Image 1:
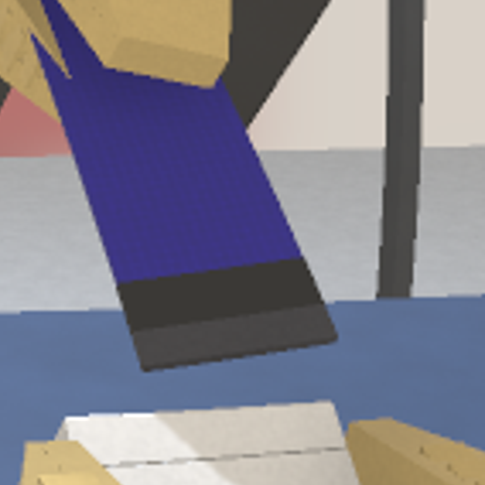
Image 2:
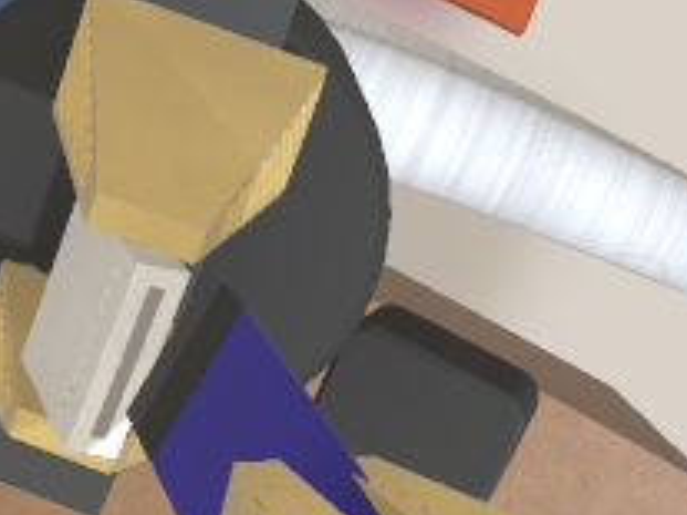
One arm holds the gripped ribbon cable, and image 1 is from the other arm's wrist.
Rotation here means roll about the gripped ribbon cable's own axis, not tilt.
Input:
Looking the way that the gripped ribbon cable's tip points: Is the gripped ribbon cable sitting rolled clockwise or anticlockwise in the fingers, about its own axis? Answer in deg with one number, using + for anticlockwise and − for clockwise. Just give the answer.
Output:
-21
